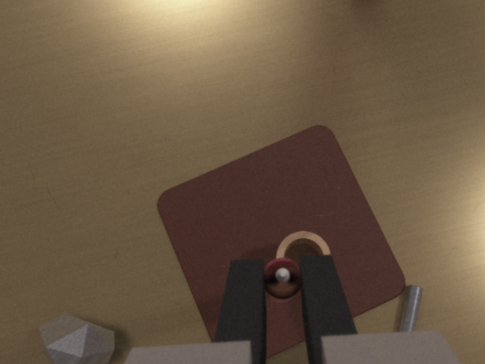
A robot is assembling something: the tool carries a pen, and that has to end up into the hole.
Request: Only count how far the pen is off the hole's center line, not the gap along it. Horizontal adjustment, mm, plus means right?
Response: 9 mm

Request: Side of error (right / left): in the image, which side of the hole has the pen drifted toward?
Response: Left

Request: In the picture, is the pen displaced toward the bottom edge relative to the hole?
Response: Yes
